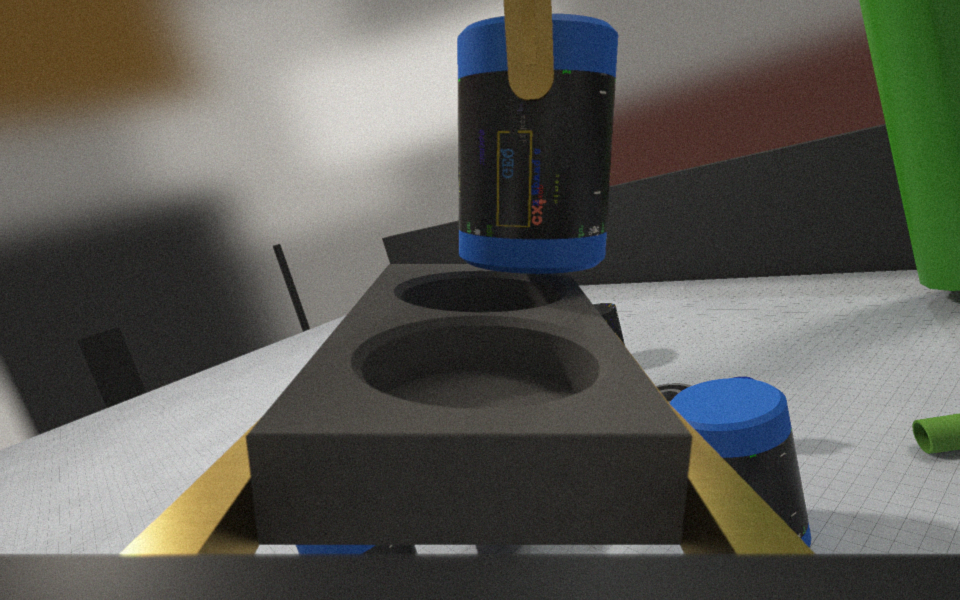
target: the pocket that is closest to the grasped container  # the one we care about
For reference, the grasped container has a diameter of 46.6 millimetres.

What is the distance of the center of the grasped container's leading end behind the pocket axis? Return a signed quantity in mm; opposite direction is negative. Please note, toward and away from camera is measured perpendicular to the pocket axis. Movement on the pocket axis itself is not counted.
+10
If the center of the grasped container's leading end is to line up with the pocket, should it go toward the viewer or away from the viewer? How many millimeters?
10 mm toward
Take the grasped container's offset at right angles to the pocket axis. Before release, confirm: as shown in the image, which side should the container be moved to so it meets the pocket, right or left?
Left
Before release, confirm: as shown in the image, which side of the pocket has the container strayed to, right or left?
Right
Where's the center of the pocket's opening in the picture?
[480, 288]
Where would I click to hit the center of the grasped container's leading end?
[531, 259]
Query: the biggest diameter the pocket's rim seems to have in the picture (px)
160
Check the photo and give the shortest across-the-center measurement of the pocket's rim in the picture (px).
38
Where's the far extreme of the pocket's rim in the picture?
[483, 271]
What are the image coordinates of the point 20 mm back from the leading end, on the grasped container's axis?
[532, 197]
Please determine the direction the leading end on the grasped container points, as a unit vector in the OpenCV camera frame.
[0.00, 0.97, 0.26]
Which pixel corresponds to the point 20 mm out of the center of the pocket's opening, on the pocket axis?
[480, 223]
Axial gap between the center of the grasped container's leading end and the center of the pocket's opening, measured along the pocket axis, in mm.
7 mm
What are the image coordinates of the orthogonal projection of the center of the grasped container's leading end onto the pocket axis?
[480, 265]
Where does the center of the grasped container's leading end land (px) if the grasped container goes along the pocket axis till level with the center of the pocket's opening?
[530, 281]
